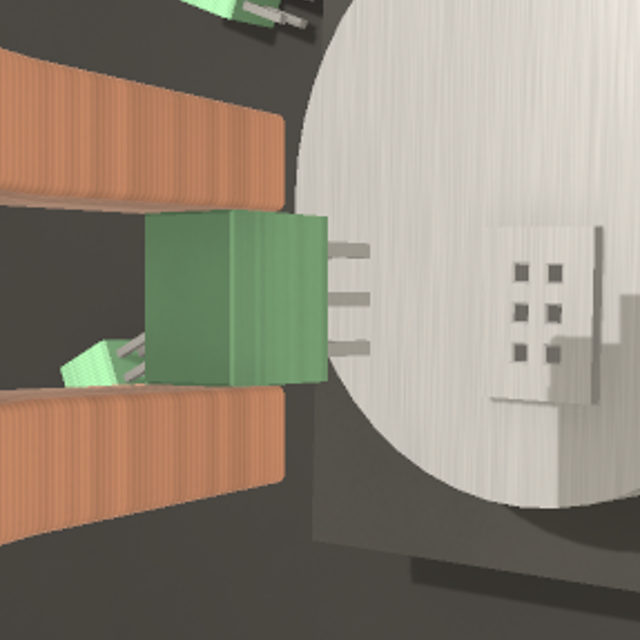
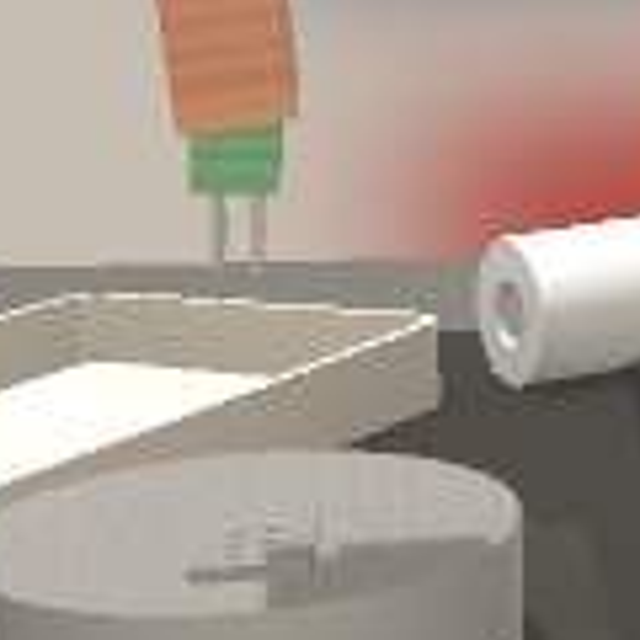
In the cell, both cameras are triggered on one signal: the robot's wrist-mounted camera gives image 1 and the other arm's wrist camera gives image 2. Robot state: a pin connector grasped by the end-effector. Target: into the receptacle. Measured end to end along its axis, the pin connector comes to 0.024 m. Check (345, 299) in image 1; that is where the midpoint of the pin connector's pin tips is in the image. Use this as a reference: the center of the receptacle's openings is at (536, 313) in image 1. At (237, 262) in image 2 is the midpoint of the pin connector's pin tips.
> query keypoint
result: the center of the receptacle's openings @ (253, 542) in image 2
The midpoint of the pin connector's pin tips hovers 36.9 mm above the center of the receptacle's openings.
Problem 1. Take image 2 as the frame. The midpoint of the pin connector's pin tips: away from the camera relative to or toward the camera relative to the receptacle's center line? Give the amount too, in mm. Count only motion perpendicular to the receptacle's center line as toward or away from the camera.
1.5 mm away

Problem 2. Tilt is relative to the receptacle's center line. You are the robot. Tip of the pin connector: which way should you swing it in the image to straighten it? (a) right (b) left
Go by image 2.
a

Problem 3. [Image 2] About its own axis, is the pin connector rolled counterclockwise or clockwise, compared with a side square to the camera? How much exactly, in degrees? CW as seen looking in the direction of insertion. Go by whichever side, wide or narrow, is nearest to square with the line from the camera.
Can't tell exactly from this view: somewhere between 13 degrees clockwise and 15 degrees counterclockwise. I'd look again from closer, or from another side.

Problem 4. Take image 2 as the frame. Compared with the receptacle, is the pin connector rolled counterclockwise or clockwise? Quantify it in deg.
2 degrees counterclockwise
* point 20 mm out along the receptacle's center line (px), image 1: (437, 313)
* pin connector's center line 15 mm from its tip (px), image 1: (251, 298)
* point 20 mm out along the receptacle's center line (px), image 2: (241, 395)
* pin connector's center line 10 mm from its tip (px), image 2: (237, 181)
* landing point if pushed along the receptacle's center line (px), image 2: (260, 538)
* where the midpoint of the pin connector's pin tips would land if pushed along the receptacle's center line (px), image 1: (542, 301)

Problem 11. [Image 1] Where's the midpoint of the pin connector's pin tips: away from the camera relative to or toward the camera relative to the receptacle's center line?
toward

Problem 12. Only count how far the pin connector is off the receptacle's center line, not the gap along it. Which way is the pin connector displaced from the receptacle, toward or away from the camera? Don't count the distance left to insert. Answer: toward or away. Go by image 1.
toward
